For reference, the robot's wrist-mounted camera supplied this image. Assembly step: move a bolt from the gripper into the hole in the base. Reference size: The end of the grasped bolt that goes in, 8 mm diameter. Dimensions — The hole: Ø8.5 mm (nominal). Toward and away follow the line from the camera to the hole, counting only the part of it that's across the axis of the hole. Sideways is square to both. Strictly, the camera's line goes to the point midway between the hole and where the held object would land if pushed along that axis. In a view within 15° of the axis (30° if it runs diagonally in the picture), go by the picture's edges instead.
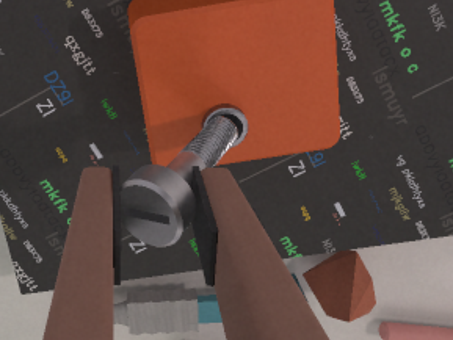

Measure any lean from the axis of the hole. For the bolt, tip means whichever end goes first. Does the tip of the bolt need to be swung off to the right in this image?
No.
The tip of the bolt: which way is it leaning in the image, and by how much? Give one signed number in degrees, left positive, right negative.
-31°
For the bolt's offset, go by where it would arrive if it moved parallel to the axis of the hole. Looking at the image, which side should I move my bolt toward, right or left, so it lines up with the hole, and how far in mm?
Right, 1 mm
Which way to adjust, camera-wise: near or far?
Far.
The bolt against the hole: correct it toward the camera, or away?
away
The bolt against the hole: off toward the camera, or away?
toward the camera
